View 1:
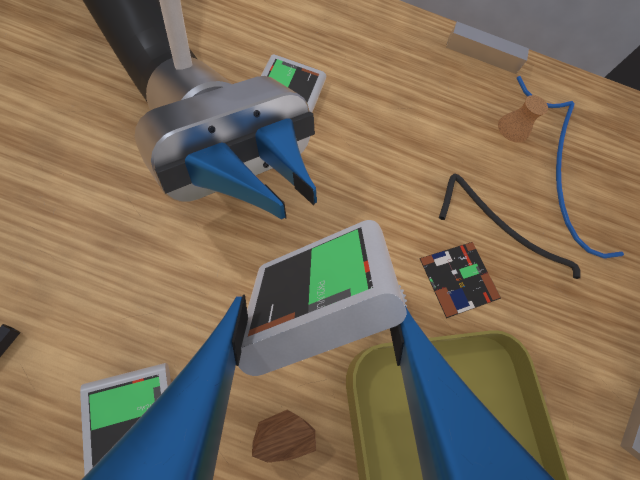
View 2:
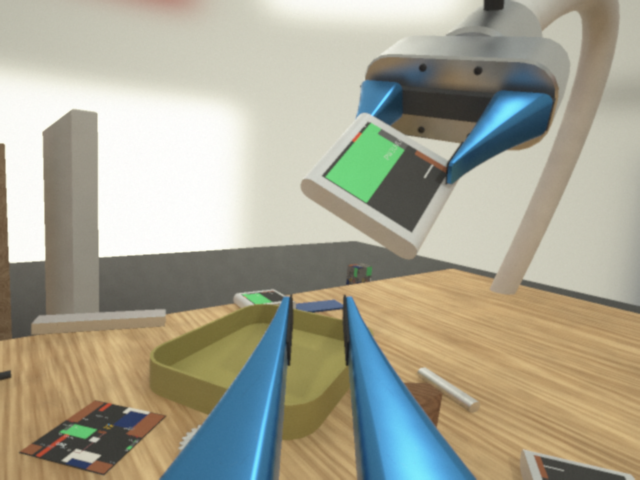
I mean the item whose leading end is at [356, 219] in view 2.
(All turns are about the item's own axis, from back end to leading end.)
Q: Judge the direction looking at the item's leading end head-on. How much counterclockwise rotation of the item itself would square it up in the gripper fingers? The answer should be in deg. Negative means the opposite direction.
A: +26
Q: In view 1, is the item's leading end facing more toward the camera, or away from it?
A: away
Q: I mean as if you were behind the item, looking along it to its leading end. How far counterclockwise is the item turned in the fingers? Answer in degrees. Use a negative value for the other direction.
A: +26
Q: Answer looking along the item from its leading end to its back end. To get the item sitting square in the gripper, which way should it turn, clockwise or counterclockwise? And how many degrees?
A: counterclockwise, 26°
